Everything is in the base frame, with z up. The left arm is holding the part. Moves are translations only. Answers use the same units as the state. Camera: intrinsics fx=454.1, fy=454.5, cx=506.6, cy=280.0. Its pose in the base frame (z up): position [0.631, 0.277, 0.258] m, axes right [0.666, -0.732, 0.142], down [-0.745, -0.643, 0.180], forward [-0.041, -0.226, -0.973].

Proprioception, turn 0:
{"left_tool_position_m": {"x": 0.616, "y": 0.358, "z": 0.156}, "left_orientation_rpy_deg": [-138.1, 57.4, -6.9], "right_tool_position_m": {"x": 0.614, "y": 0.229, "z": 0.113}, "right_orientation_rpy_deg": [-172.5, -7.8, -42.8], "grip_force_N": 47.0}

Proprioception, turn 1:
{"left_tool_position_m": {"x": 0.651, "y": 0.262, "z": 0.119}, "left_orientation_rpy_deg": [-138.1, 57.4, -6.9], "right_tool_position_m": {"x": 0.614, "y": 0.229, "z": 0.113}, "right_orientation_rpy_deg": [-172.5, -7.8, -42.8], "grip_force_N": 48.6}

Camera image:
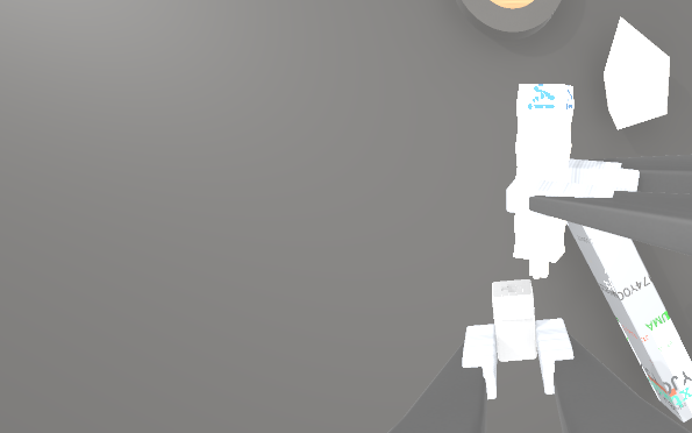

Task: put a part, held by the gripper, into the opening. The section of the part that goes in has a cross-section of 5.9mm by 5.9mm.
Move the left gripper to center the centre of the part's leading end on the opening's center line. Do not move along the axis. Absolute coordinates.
{"x": 0.644, "y": 0.268, "z": 0.120}
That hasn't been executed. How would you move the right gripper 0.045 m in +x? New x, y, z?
{"x": 0.659, "y": 0.229, "z": 0.113}
